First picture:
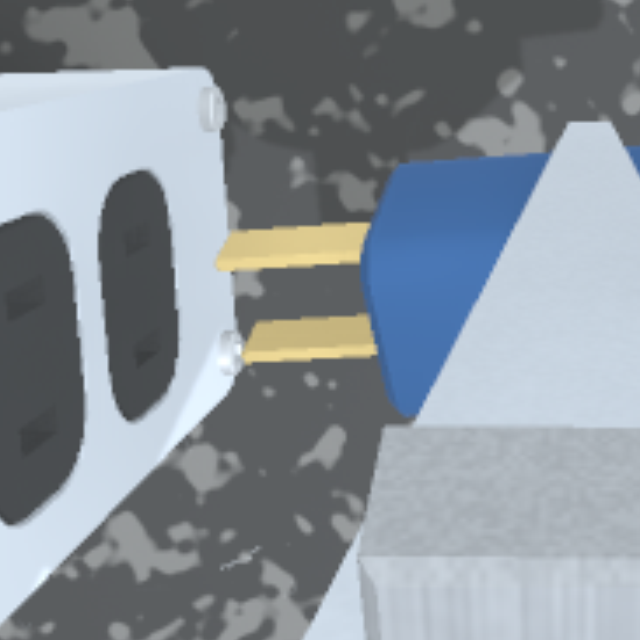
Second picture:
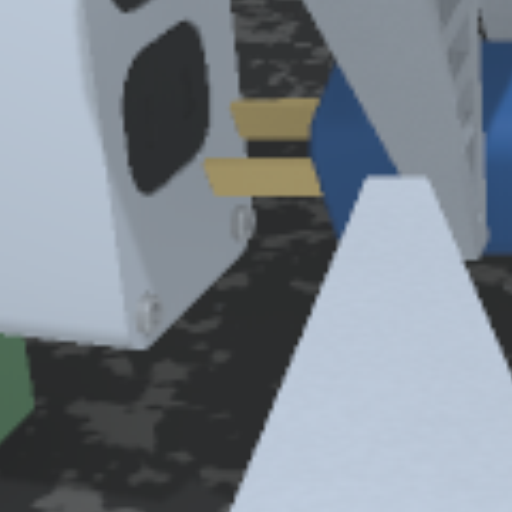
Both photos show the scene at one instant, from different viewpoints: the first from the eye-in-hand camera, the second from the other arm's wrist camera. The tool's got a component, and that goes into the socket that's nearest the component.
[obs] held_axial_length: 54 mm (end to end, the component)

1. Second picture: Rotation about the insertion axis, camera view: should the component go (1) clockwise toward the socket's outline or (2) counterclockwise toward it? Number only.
1
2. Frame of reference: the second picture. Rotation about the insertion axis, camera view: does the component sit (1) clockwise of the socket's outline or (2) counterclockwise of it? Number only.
2
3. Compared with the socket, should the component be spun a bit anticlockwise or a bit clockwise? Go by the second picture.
clockwise
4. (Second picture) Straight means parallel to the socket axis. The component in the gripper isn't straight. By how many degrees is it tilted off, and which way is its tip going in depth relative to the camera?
1.6°, tip toward the camera
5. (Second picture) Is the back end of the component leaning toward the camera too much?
No
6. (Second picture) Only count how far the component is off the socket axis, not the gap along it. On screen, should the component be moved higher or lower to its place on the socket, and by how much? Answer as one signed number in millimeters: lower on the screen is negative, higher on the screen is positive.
+5.4 mm
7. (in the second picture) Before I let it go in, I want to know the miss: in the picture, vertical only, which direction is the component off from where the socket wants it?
Down
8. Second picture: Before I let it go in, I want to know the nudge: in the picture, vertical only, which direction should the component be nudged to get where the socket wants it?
Up
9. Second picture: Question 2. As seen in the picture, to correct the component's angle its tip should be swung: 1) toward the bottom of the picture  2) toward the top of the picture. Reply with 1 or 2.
2
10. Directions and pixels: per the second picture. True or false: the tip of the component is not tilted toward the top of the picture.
True
